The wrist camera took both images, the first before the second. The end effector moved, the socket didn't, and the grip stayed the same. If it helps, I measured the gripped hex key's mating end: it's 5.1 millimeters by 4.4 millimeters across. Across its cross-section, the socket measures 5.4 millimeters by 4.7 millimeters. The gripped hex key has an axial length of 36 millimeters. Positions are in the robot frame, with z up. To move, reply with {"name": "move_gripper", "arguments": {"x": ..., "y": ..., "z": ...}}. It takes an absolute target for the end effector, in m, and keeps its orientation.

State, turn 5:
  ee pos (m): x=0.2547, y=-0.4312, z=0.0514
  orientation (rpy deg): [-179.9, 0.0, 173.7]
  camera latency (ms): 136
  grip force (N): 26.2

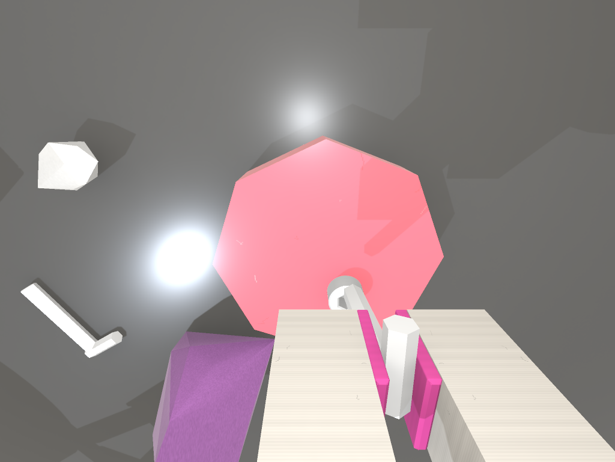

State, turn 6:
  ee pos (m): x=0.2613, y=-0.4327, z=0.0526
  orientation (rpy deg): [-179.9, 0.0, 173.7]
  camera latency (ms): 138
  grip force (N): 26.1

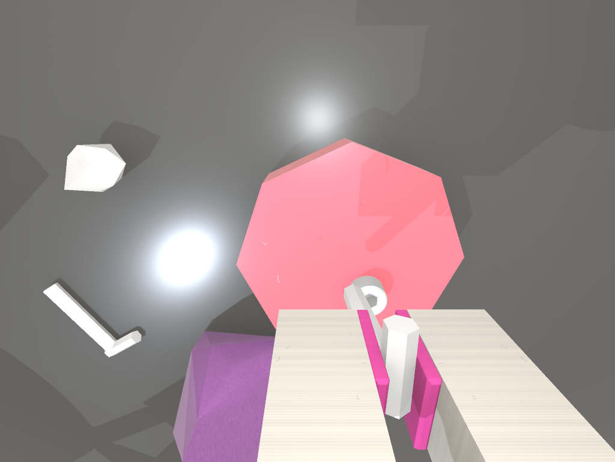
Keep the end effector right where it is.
{"name": "move_gripper", "arguments": {"x": 0.2613, "y": -0.4327, "z": 0.0526}}

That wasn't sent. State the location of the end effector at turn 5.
x=0.2547, y=-0.4312, z=0.0514
